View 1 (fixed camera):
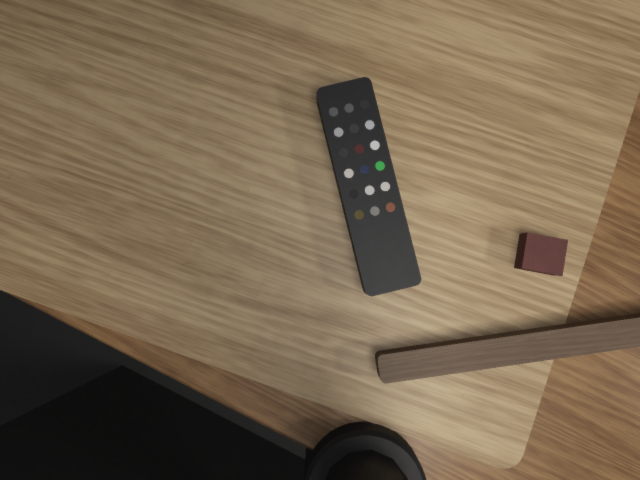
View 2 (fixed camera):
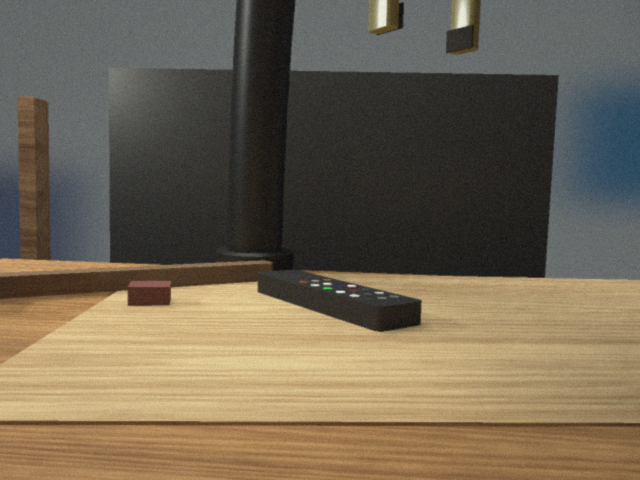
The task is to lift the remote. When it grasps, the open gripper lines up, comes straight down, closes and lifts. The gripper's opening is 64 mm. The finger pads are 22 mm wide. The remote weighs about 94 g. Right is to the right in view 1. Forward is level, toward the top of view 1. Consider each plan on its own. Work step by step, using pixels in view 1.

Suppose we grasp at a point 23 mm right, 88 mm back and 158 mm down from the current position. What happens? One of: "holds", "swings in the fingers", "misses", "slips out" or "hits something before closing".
Open fingertips: [326, 197] and [412, 175]
Their height above the table: 30 mm
Way in: clear.
Between the pads: nothing. They close 13 mm short of it.
Answer: misses

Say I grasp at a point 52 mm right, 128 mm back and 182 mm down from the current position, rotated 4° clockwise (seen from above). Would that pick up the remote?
Open fingertips: [362, 251] and [445, 236]
Their height above the table: 7 mm
Way in: a finger hits the remote at [360, 237].
Answer: No

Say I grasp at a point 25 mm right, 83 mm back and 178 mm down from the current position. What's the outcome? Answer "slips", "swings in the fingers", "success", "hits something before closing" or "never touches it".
Open fingertips: [327, 196] and [408, 174]
Their height above the table: 10 mm
Way in: clear.
The fingers overlap it by 7 mm from their tips.
Width at the pads: 42 mm
Once gripped, the pads press on it head-on.
Weight: about 94 g
Center of mass: [367, 187], 1 mm horizontally from the middle of where it's gripped
The pads can hold that.
Answer: success

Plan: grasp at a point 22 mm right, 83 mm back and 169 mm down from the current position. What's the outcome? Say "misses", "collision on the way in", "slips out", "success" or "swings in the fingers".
Open fingertips: [324, 193] and [408, 171]
Their height above the table: 20 mm
Way in: clear.
Between the pads: nothing. They close 2 mm short of it.
Answer: misses

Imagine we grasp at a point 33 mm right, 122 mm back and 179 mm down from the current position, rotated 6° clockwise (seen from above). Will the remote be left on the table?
Open fingertips: [338, 242] and [421, 229]
Their height above the table: 10 mm
Way in: clear.
The fingers overlap it by 7 mm from their tips.
Width at the pads: 44 mm
Once gripped, the pads press on it about 5° from head-on.
Weight: about 94 g
Center of mass: [367, 187], 39 mm horizontally from the middle of where it's gripped
The pads can hold that.
Answer: No
